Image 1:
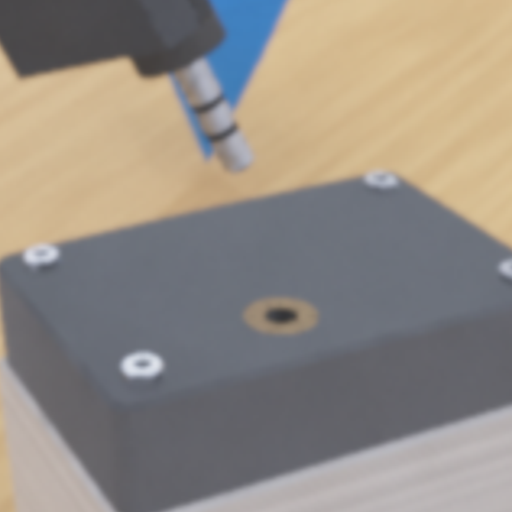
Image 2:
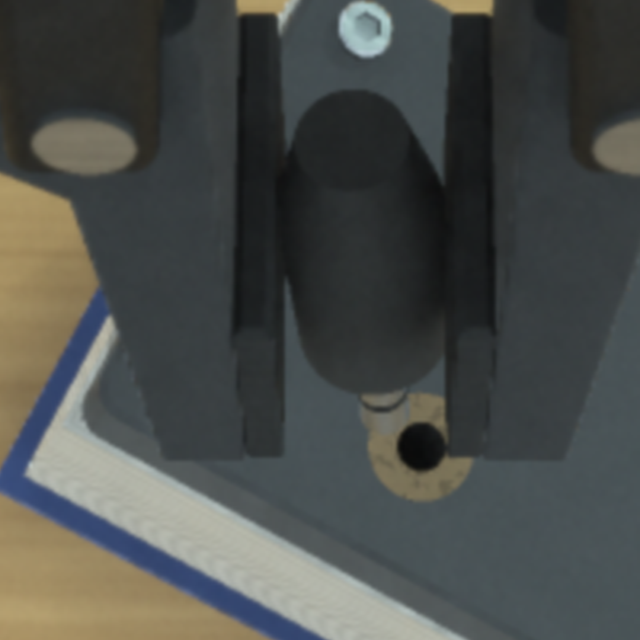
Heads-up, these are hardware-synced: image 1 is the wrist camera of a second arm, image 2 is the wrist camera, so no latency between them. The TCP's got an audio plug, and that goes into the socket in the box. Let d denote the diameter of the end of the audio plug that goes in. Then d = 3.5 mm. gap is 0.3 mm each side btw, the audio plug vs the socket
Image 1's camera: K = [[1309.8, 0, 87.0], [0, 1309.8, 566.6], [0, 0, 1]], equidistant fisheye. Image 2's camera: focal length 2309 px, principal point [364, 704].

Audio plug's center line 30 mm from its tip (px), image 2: [359, 201]
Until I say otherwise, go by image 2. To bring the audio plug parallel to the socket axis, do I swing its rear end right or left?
Right
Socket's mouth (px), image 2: [421, 447]
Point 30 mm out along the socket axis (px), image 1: [280, 71]
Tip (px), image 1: [240, 166]
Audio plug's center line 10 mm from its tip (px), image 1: [199, 86]
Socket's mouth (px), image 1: [281, 315]
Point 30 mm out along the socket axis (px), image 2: [524, 403]
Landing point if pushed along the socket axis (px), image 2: [326, 445]
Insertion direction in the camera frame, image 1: [0.07, 0.77, 0.64]
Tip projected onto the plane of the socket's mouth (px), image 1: [243, 343]
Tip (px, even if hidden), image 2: [385, 415]
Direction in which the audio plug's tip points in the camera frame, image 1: [0.47, 0.68, 0.56]
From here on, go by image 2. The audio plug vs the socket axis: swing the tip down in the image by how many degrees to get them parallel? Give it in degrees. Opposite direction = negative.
-18
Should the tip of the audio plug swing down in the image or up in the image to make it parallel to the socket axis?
Up
